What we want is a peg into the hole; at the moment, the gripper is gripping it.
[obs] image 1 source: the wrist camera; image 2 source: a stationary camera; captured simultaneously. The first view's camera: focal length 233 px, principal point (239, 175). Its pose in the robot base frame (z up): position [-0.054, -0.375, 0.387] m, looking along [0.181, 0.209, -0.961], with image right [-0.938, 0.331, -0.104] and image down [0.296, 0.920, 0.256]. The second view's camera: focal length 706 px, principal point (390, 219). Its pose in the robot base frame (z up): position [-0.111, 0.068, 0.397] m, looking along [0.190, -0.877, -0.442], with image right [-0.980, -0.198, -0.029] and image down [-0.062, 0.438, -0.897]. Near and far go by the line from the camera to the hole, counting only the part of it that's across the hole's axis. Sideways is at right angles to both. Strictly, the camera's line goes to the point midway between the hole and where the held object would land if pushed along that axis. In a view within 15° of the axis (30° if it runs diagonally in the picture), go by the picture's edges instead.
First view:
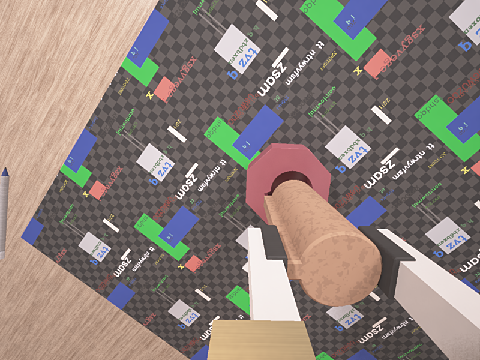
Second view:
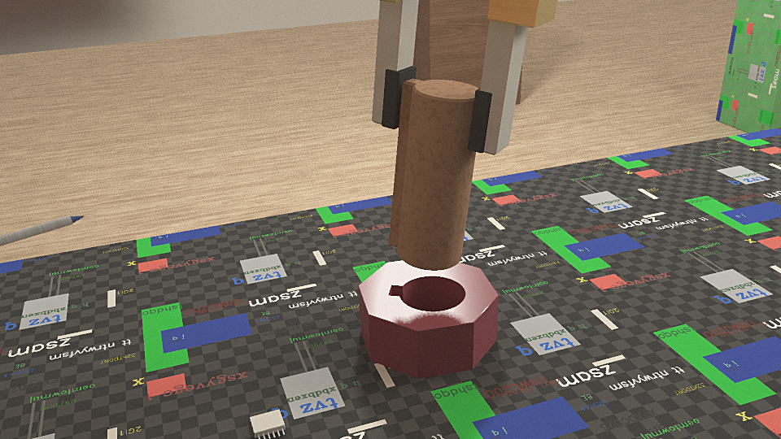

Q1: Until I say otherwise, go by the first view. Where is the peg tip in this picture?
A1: (292, 200)
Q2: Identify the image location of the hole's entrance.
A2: (291, 190)
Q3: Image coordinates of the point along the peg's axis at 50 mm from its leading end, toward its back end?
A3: (308, 224)
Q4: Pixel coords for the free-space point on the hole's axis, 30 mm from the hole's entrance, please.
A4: (295, 202)
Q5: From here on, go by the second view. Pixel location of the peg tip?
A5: (428, 255)
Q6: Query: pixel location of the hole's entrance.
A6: (432, 293)
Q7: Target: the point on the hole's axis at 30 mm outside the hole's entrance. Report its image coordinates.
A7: (432, 250)
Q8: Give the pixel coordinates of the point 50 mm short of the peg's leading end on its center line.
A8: (438, 178)
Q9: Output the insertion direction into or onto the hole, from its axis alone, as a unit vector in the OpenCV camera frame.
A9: [0.03, 0.90, 0.44]
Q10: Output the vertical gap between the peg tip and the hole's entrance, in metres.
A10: 0.0263 m
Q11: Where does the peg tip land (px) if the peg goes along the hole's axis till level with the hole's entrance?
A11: (429, 292)
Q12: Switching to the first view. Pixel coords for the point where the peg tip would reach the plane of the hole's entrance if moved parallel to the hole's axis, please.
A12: (289, 191)
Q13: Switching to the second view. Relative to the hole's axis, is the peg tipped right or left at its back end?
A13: right
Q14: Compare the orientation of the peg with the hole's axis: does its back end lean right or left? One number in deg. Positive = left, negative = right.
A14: -6.1
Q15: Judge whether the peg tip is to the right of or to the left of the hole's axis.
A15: left
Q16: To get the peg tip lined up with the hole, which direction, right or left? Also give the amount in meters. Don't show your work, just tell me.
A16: right, 0.0019 m
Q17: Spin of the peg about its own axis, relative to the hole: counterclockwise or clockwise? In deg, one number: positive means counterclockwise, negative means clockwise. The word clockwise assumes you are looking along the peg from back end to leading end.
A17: -21.1
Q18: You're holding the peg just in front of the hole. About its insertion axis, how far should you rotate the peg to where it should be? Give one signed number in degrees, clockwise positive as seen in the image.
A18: -21.1°
